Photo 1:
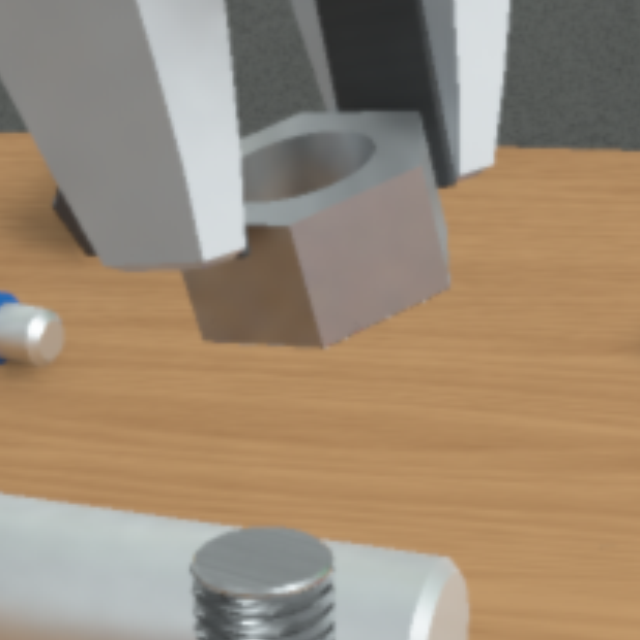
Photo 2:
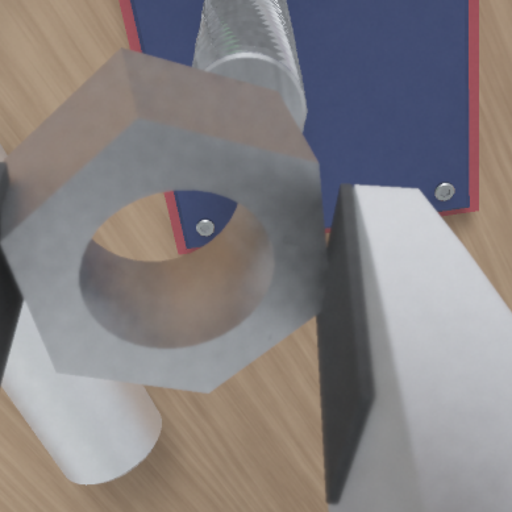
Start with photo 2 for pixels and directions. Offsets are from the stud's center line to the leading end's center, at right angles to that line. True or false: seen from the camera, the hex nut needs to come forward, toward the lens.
False
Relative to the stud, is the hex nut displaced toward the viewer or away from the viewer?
Toward the viewer
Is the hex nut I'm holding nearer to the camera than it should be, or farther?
It's nearer than it should be.
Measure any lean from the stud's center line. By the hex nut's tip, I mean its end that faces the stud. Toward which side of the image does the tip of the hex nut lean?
Left
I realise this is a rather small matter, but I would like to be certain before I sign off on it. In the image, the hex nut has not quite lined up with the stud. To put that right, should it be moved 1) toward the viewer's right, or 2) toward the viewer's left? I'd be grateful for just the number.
1
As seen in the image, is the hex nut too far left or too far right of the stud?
Too far left
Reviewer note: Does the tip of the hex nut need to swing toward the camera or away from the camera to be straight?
The tip needs to swing 5° away from the camera.
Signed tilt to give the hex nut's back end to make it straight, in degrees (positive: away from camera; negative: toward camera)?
-5°
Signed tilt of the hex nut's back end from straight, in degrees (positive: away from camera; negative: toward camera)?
+5°
